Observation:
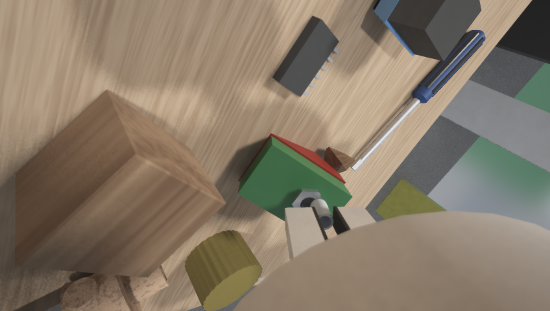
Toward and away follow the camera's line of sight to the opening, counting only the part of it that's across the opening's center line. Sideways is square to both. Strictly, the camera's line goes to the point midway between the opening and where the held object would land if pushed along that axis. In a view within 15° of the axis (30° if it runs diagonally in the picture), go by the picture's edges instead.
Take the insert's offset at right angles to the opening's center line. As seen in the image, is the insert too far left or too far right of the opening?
Too far right
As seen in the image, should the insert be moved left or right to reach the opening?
Left
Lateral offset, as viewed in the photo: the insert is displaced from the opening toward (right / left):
Right
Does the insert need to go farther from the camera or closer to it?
Closer to the camera, by 1.7 mm.
